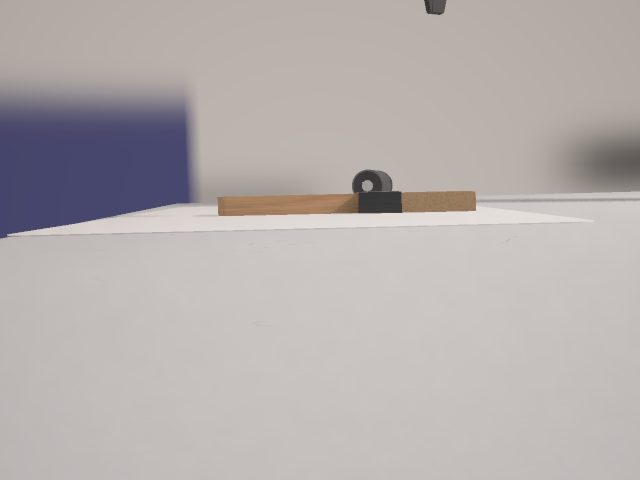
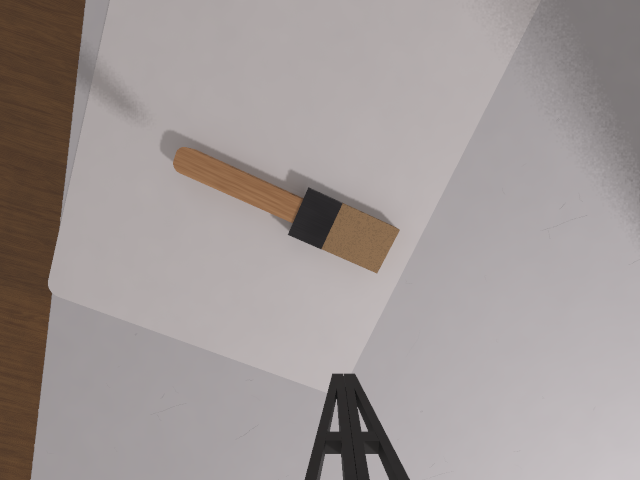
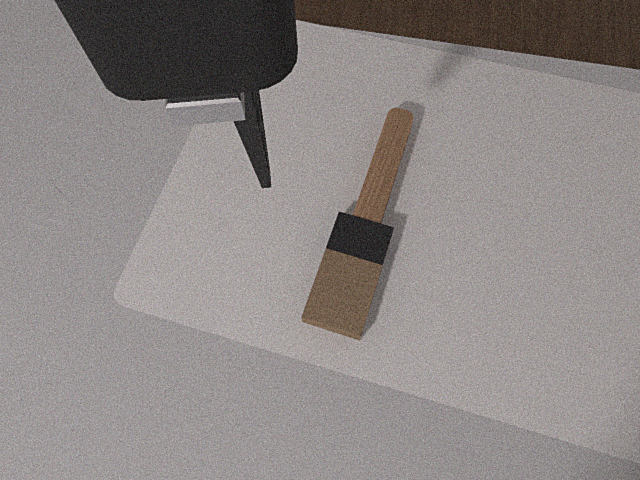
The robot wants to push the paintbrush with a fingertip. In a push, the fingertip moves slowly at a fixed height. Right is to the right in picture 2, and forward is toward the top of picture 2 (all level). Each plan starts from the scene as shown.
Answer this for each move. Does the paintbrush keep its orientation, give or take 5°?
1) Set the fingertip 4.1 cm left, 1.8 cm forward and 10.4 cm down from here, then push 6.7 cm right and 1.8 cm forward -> No
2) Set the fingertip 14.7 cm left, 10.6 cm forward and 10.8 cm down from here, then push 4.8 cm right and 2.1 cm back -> Yes
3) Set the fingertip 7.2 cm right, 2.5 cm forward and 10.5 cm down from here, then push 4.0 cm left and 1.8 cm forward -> Yes
